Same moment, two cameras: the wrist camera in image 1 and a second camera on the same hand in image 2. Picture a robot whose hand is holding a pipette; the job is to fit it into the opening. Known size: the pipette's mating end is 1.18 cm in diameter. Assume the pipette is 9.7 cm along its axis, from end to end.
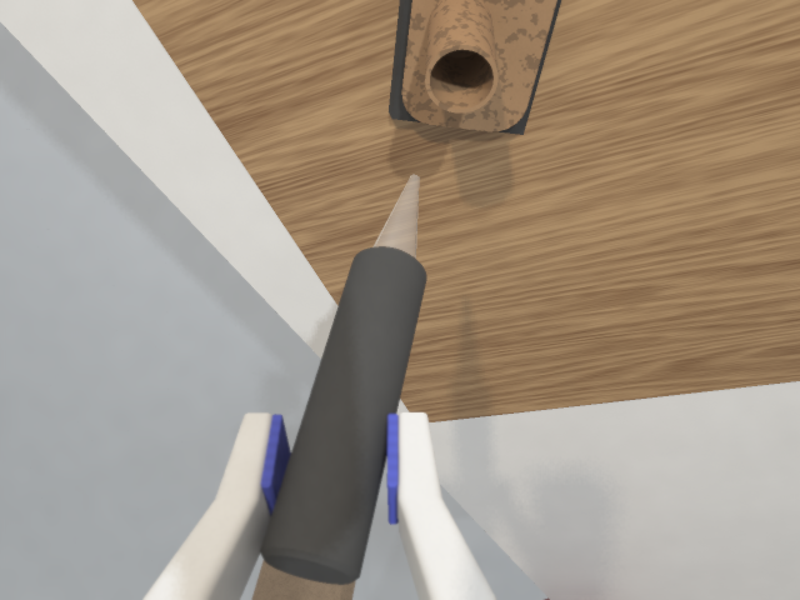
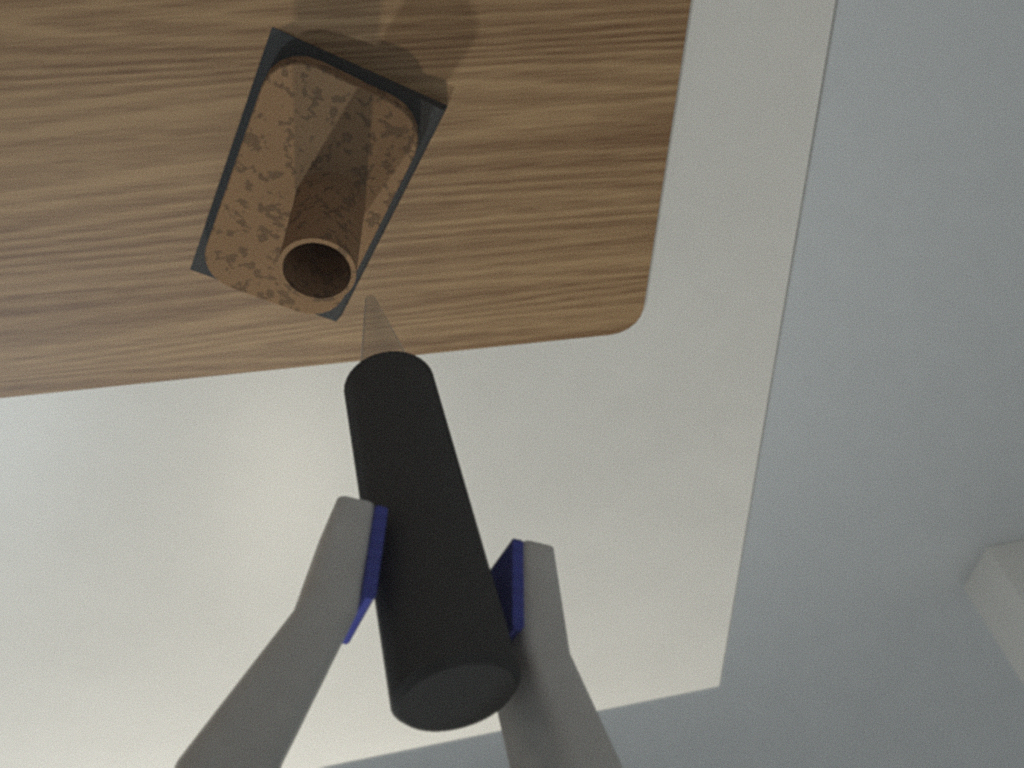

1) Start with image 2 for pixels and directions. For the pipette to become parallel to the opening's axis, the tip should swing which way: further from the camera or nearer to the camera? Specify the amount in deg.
6.1 degrees nearer
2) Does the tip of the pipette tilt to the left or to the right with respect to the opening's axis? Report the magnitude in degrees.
9.4 degrees left
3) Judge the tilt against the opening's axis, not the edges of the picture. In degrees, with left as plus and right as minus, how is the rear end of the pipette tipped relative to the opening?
-9.4°
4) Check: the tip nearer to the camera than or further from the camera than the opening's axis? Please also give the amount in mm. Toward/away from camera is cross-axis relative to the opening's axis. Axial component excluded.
12.5 mm nearer
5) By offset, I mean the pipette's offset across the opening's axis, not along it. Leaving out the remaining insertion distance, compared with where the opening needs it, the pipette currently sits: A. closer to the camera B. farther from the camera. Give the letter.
A
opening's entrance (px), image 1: (461, 80)
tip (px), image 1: (414, 177)
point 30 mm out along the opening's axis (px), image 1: (463, 143)
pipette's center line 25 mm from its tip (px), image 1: (395, 251)
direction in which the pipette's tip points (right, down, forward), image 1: [0.20, -0.79, 0.57]
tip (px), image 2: (370, 299)
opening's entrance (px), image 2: (317, 271)
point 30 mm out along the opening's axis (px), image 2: (302, 348)
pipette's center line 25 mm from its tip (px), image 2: (385, 367)
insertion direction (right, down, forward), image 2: [-0.07, -0.68, 0.73]
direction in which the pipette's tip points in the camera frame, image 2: [-0.25, -0.61, 0.75]
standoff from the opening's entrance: 24.4 mm
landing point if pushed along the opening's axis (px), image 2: (376, 239)
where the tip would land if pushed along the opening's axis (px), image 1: (418, 126)
